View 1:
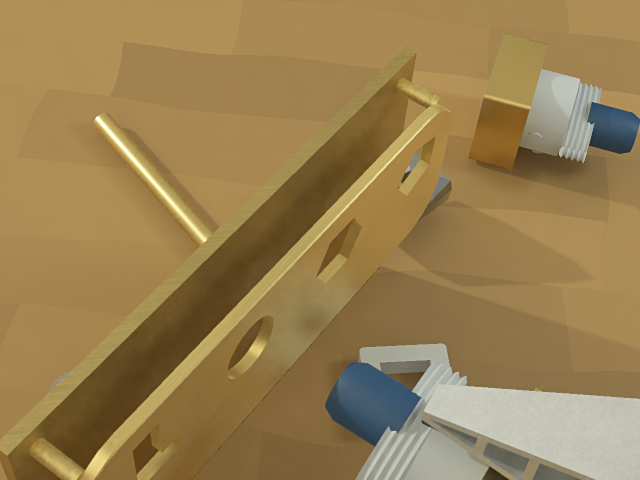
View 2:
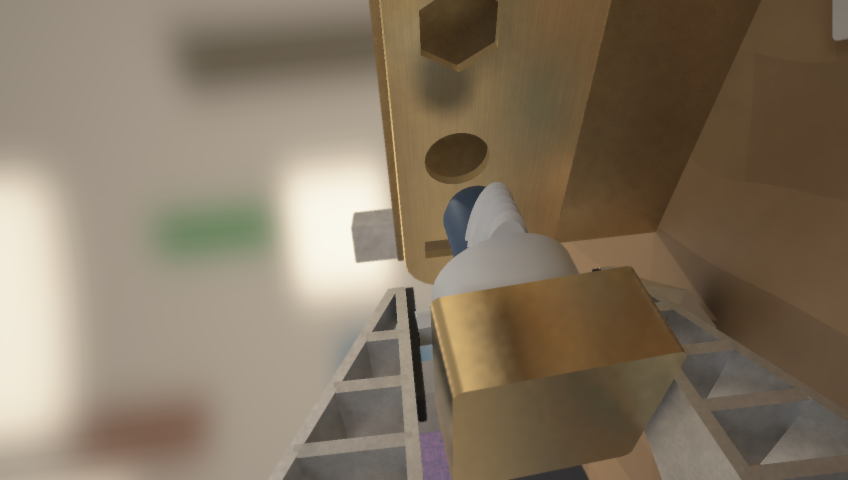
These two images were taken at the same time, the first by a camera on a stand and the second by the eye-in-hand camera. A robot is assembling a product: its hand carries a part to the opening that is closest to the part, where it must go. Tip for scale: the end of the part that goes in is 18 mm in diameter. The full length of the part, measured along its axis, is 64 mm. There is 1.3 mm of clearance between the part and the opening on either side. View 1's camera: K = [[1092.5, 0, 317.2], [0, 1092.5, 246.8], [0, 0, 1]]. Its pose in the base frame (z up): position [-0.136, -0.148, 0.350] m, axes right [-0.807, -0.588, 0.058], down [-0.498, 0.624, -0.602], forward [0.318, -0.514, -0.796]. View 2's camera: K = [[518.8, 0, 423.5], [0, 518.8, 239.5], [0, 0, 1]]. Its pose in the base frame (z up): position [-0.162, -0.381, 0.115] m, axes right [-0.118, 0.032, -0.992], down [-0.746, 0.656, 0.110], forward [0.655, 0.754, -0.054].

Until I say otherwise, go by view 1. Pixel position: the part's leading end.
(339, 384)
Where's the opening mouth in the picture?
(251, 347)
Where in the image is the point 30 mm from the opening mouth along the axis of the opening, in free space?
(339, 406)
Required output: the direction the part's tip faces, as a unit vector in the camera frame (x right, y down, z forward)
[-0.84, -0.49, 0.23]
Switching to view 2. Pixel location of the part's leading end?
(472, 206)
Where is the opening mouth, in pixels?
(457, 159)
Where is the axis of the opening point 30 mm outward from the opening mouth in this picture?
(474, 230)
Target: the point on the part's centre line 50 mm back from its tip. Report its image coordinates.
(532, 365)
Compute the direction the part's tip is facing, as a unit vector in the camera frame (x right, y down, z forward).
[-0.18, -0.69, 0.70]
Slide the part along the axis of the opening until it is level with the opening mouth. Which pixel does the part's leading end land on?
(457, 146)
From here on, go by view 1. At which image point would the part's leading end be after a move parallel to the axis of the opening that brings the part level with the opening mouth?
(262, 334)
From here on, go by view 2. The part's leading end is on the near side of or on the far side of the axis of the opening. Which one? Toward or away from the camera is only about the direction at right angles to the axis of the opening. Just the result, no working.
near side
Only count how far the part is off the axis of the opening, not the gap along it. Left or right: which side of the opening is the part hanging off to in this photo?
right
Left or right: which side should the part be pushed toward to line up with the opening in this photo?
left
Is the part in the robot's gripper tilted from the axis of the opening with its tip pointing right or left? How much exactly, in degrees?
left, 4 deg
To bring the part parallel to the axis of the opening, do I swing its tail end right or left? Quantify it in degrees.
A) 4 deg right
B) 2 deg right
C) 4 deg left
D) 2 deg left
C
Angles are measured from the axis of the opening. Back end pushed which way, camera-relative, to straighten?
Away from the camera.
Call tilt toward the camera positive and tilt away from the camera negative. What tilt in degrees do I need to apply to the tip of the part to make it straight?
+3°
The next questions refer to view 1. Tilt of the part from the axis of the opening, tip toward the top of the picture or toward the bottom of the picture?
down
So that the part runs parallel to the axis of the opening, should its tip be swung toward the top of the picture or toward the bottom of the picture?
up
